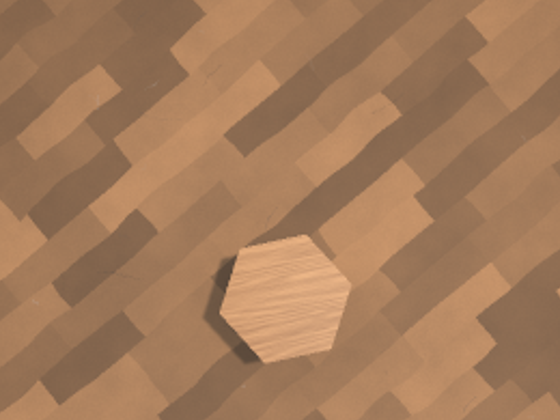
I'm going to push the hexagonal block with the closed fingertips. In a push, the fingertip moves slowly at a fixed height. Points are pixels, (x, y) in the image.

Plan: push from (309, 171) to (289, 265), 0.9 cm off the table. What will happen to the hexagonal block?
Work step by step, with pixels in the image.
In the image, it goes mostly down.
The center of mass is at (282, 301).
The push's line passes through the center of mass.
Pushing down, through the center of mass, slides it with almost no turn.
Answer: It slides along with almost no turn.
